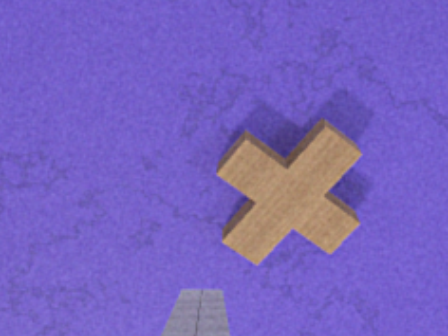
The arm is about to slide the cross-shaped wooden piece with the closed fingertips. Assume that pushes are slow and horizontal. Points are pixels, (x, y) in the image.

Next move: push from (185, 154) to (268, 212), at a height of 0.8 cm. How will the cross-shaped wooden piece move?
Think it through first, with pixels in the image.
In the image, it goes mostly right.
The center of mass is at (288, 193).
The push's line passes below the center of mass.
Pushing right, below the center of mass, turns it counterclockwise.
Answer: It slides, and turns counterclockwise by about 25° (seen from above).
